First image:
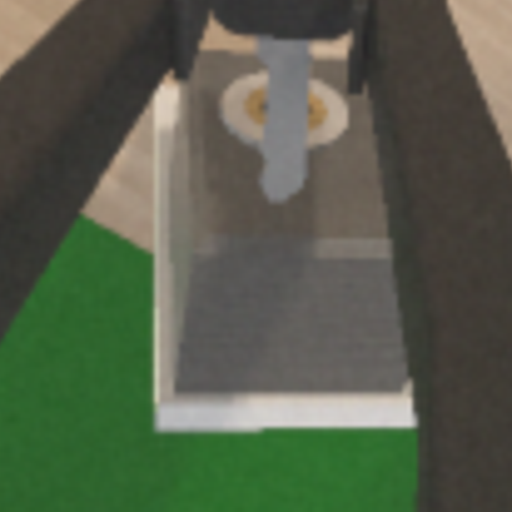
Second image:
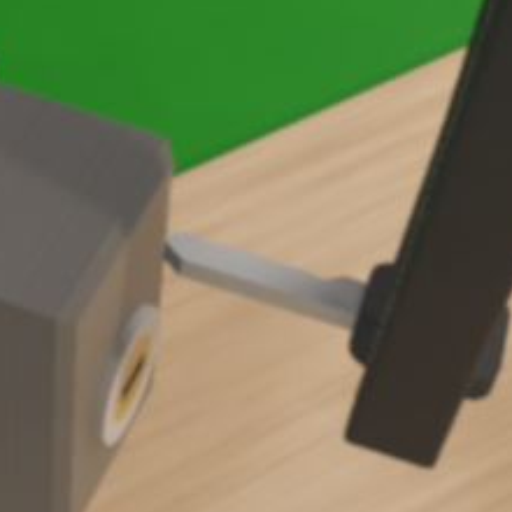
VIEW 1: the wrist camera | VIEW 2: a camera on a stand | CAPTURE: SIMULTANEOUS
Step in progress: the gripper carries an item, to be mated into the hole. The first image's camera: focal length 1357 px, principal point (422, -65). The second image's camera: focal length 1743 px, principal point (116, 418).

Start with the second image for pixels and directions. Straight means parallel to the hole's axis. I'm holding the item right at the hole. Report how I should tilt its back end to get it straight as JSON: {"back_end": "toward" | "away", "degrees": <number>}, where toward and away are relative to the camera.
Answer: {"back_end": "toward", "degrees": 7}
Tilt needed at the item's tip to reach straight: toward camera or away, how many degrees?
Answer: Away, 7°
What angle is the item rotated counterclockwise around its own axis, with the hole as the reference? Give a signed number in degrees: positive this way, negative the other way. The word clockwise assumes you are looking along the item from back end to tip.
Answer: -11
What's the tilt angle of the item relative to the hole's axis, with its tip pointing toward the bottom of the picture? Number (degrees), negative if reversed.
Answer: 1
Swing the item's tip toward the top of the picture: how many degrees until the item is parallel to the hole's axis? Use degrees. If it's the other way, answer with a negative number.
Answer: 1
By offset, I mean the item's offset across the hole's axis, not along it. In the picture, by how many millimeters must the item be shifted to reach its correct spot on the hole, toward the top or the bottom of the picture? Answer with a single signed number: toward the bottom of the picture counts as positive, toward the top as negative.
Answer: +19 mm
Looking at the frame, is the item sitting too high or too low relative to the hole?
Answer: Too high
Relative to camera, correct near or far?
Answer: Far
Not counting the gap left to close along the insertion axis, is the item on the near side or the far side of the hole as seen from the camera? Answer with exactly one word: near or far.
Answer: near
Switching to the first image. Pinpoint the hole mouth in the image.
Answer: (285, 108)
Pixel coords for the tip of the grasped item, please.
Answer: (277, 195)
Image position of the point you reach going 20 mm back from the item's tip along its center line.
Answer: (282, 74)
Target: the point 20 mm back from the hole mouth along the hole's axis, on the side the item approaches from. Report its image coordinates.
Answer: (303, 2)
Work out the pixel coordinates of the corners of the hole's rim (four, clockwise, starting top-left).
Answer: (260, 101), (309, 103), (311, 115), (262, 112)
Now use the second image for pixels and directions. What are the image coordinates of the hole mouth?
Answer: (132, 377)
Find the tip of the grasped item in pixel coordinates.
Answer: (166, 245)
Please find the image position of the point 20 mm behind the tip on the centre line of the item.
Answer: (311, 291)
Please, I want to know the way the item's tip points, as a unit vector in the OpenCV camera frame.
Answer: [-0.95, -0.31, 0.09]
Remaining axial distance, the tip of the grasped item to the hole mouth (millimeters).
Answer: 2 mm
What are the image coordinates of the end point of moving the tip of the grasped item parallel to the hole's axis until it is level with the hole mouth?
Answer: (152, 240)
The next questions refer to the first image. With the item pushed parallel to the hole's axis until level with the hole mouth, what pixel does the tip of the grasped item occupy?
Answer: (276, 205)
